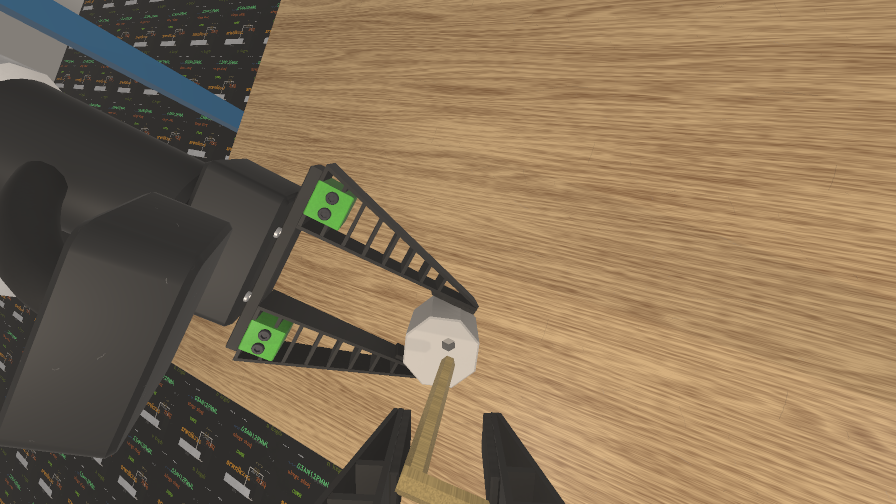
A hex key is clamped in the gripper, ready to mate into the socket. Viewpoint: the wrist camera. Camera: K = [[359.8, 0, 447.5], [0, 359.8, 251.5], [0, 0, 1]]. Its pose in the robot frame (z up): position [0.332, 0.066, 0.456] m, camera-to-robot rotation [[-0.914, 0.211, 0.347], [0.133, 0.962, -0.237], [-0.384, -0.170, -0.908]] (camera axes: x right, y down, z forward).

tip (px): [448, 362]
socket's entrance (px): [448, 344]
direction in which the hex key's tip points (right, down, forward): [0.13, -0.11, 0.99]
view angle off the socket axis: 25.3°
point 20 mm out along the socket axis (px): [447, 365]
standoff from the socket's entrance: 13.4 mm
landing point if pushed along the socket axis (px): [448, 348]
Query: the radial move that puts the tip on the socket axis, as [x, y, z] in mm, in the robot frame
[-0.3, -1.9, 0.8]
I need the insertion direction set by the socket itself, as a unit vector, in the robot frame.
[0.28, -0.41, -0.87]
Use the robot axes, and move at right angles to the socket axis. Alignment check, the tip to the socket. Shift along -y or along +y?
-y
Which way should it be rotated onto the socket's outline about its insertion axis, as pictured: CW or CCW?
CW
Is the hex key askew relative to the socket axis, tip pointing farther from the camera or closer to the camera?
farther
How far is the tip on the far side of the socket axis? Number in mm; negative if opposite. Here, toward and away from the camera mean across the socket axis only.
2.1
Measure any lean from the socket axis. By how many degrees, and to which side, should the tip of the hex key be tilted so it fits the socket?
6.3° to the left
